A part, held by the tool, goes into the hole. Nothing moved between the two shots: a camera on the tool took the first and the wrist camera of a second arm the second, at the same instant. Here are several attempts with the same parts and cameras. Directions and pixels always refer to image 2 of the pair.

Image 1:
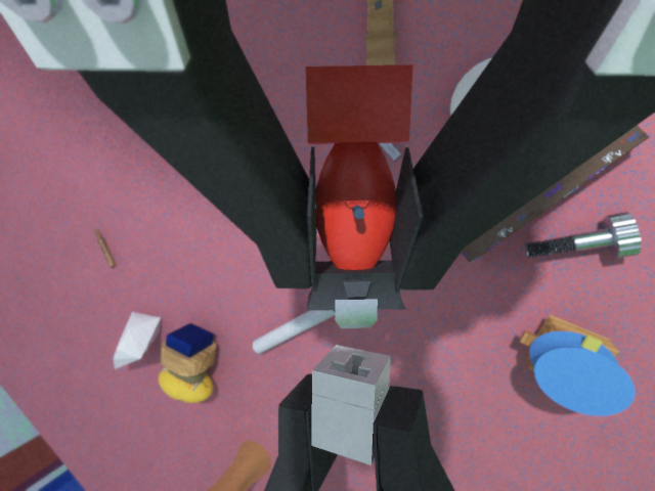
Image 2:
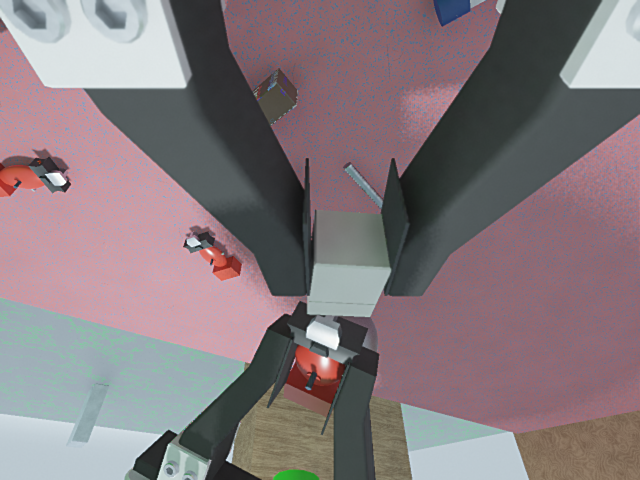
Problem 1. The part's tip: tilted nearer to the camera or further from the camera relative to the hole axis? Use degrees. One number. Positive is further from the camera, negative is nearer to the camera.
6
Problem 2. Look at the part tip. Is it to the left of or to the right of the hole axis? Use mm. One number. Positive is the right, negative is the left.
-0.1
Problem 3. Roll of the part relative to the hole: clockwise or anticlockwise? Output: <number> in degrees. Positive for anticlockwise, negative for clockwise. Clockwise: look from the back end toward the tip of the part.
23
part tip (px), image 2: (330,316)
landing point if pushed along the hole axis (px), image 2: (335,294)

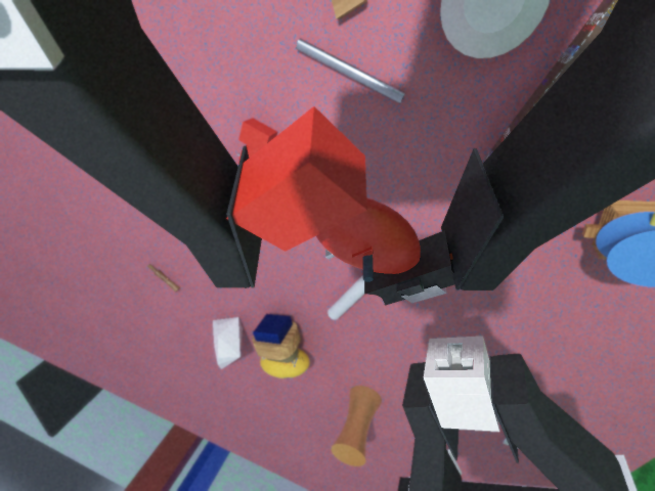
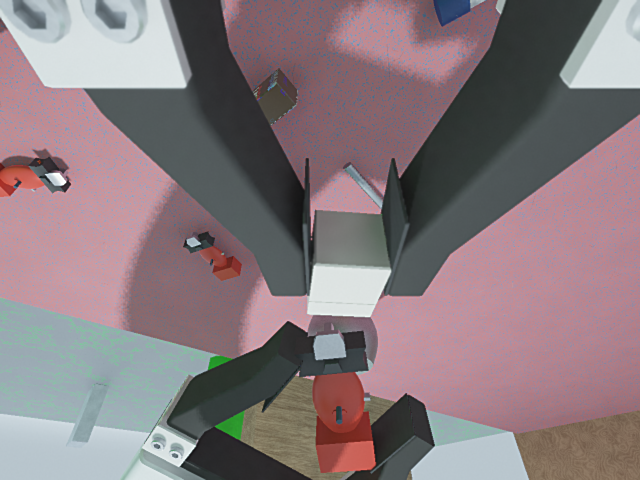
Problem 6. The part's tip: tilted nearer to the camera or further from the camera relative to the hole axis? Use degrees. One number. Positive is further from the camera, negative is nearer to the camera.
29
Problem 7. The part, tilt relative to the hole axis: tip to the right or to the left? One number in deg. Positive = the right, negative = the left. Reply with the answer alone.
-20
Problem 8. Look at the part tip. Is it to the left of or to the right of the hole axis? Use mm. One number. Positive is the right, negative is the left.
0.2
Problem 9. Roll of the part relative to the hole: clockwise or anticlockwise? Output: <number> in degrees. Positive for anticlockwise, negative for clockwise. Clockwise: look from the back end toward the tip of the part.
1
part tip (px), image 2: (327,328)
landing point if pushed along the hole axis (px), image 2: (338,288)

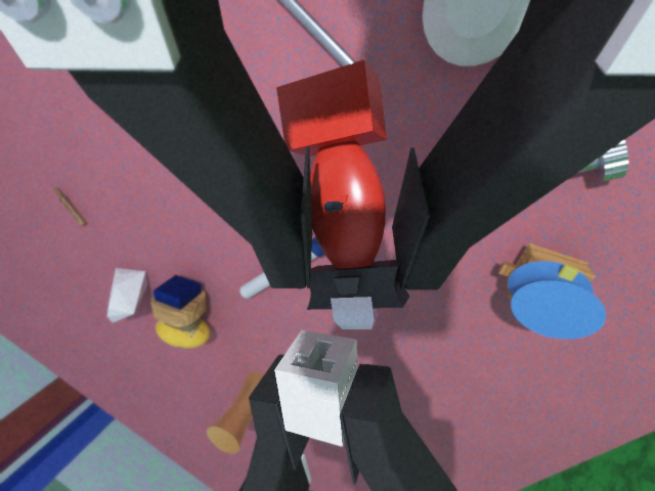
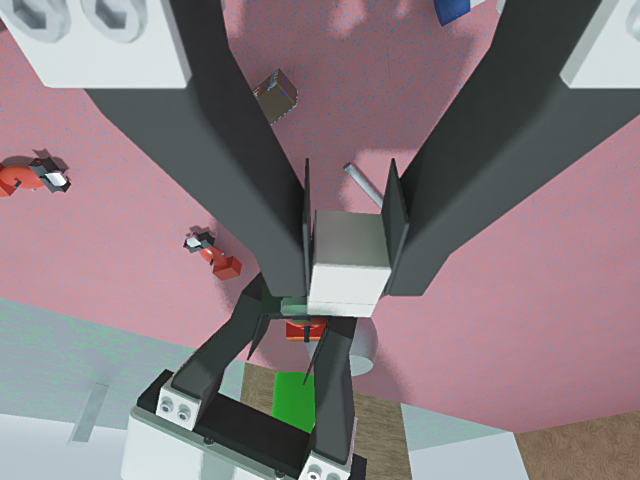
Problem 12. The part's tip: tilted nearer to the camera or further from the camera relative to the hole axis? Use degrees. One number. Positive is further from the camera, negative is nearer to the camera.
-17
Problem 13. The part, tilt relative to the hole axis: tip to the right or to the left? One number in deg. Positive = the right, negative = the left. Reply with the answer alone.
-7
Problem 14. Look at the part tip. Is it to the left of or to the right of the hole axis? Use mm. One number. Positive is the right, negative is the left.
-12.6
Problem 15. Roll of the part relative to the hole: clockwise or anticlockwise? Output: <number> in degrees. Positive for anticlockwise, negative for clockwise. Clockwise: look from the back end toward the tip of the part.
0
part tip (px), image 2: (296,293)
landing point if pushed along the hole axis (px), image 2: (297,276)
